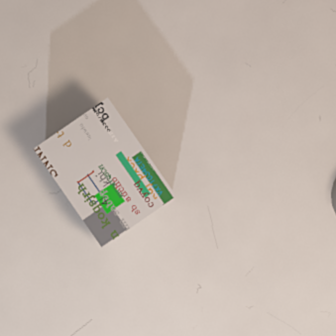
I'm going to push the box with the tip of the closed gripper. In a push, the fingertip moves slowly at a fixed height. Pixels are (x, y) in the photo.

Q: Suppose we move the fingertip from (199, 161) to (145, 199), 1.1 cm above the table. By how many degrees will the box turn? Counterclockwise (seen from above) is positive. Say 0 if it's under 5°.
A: -25
